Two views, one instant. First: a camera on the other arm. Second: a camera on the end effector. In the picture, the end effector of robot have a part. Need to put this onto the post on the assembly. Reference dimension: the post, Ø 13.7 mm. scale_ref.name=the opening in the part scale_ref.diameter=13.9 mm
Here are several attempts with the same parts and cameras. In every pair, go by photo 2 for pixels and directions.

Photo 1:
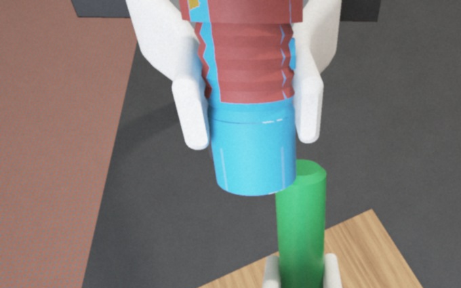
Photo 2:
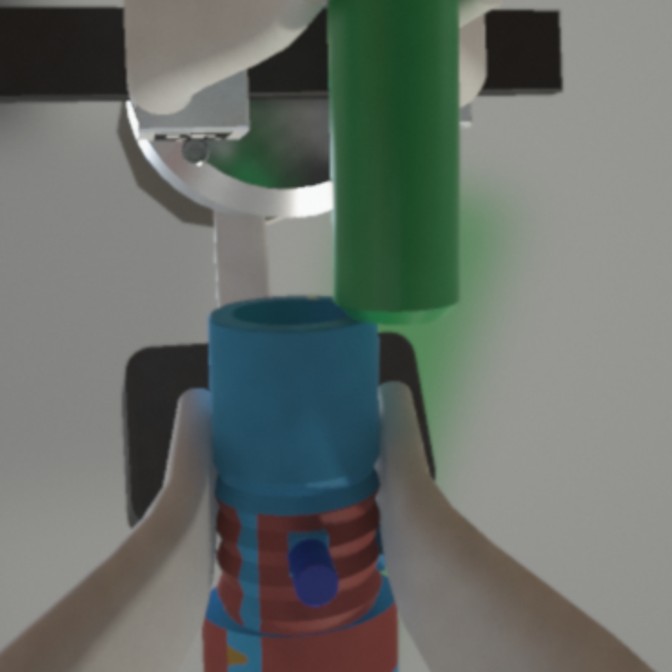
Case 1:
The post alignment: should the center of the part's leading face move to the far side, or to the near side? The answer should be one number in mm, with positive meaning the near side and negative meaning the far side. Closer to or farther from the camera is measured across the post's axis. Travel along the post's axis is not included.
+3.5

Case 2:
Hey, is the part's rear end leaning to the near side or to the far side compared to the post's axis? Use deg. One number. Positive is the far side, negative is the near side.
0

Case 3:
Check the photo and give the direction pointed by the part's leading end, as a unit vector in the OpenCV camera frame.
[-0.02, -0.99, -0.12]

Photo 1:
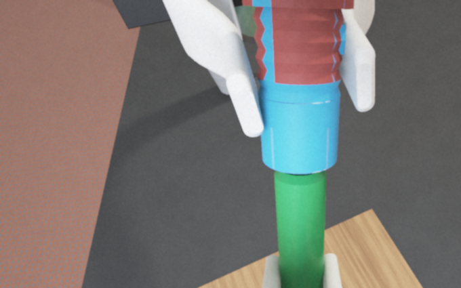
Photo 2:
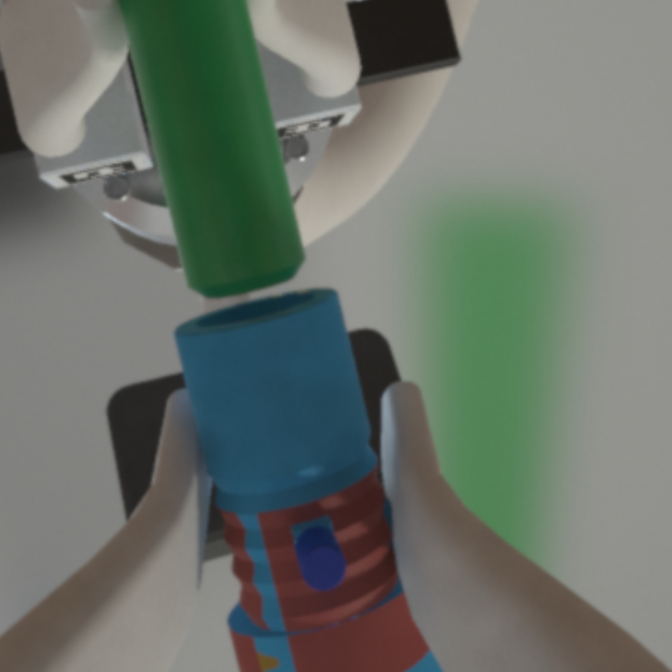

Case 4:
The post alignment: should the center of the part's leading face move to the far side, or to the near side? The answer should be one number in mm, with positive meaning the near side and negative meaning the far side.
0.0

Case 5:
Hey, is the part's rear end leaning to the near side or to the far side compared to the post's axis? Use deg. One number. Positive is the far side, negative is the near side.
0

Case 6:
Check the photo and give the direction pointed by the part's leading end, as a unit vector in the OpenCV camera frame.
[-0.23, -0.97, -0.07]

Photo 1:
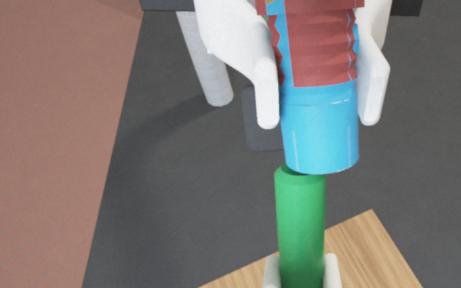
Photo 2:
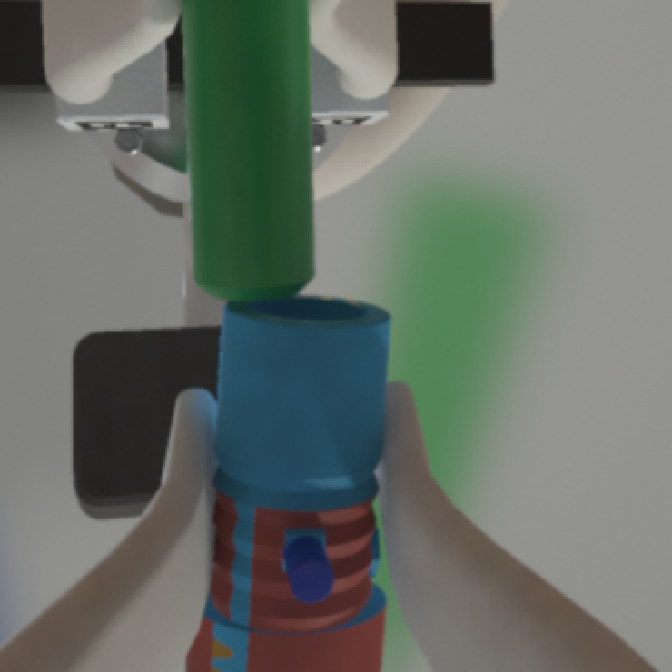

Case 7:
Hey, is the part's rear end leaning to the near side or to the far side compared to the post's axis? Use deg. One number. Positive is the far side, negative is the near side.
-1

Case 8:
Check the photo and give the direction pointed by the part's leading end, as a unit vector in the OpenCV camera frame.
[0.07, -0.99, -0.09]
